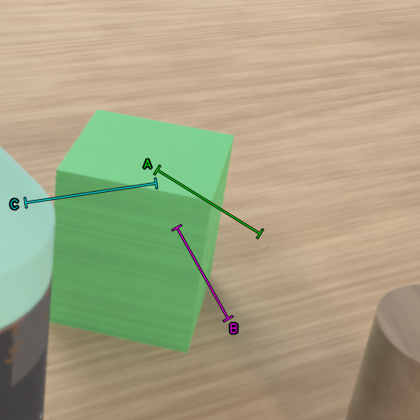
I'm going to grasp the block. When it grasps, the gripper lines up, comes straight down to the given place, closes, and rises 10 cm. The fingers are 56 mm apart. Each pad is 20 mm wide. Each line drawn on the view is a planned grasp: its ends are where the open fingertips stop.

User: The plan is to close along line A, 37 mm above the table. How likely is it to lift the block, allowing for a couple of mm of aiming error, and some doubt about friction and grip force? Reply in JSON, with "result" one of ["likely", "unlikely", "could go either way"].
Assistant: {"result": "unlikely"}
